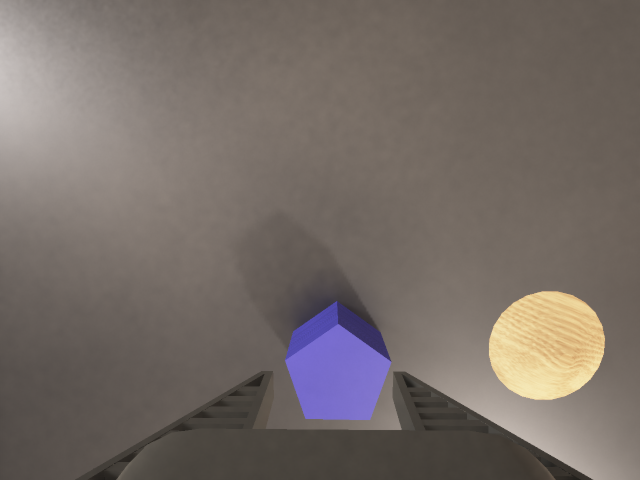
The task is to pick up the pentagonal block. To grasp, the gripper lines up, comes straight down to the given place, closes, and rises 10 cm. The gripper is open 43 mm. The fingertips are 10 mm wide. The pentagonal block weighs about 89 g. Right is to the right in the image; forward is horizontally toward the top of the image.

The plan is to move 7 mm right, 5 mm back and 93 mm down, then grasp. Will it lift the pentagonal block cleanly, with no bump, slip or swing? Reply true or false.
false

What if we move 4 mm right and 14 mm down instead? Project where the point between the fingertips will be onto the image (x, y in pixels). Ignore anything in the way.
(341, 366)

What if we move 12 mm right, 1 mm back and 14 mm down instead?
(362, 370)
